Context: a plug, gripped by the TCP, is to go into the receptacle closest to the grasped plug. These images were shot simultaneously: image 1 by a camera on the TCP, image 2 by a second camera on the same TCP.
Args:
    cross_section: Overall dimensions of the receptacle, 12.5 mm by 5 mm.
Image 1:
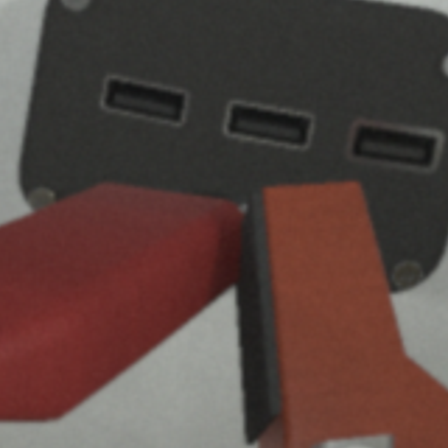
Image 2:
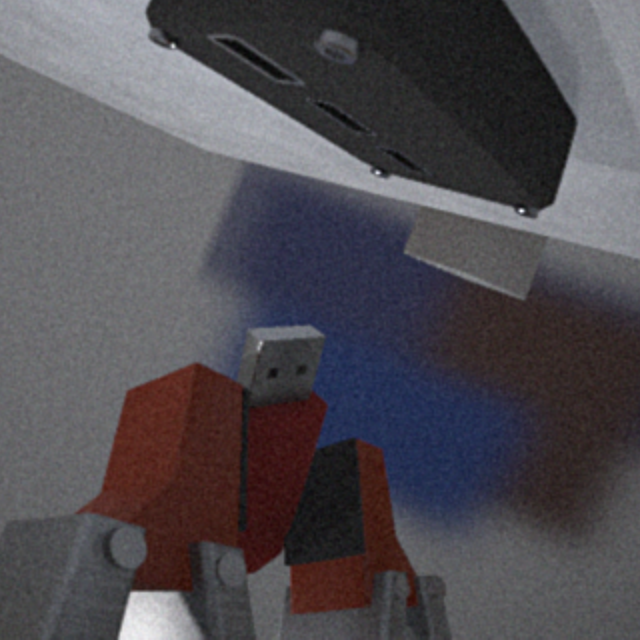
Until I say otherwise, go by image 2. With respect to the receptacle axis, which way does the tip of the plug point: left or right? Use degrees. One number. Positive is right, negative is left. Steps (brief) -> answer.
Tip at (287, 332)
30 mm back along its center line: (250, 481)
If it were straight, that would be at (216, 491)
The difference has a component of 28.5 px right
At about 5.93 px/mm, that's 28.5 / 5.93 = 4.8 mm
Its back end leans asin(4.8 / 30) = 9° that way, so its tip points left
Answer: -9
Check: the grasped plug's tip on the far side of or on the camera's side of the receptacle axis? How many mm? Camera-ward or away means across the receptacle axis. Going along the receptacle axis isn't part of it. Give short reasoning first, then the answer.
Image 2: tip at (287, 332), receptacle at (342, 118)
Image 1: tip at (209, 208), receptacle at (268, 125)
Let g be the gap along the axis, d the offset away from image 2's camera, and s the offset to the right in image 2
s ≈ 4.6 mm
In image 2 it looks 33.3 mm out along the axis: 0.98 g + 0.21 d - 0.01 s = 33.3
In image 1 it looks -4.0 mm across the axis (right is positive): -0.8 d - 0.6 s = -4.0
Solving: g = 33.7 mm, d = 1.6 mm
Answer: Far side, 1.6 mm
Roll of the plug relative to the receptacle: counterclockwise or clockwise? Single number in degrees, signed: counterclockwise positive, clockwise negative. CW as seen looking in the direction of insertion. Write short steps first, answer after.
Across its tip, its midline runs from (254, 334) to (318, 330)
Matched to the receptacle, that would run from (258, 337) to (314, 327)
So it's rolled about 9° counterclockwise
Answer: 9
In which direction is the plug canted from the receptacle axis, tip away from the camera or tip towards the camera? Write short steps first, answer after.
If it were straight, the plug would be seen about 100° from end-on
It's seen about 113° from end-on
Its back end leans 113 - 100 = 13° away from the camera, so its tip points towards the camera
Answer: Towards
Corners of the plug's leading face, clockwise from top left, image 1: (164, 184), (258, 196), (256, 232), (162, 219)
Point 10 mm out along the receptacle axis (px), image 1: (263, 142)
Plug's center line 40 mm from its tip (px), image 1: (22, 315)
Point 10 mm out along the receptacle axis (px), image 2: (318, 178)
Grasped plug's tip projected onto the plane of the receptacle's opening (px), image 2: (369, 130)
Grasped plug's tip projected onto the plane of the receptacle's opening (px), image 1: (238, 135)
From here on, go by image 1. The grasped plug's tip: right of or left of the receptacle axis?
Left
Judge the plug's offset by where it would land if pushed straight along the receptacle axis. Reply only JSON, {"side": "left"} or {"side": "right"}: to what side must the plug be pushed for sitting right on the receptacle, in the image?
{"side": "right"}
